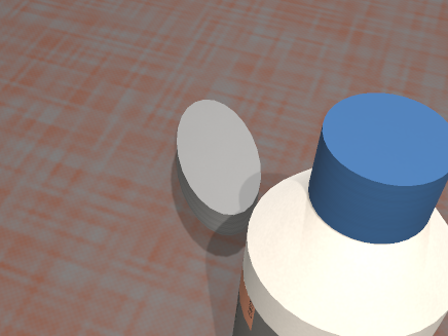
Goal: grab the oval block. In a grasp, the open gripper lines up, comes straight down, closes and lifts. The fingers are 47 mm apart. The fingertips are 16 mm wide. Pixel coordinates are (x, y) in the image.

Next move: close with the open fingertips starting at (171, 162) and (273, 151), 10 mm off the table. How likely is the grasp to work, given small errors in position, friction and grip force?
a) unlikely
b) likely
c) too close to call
b
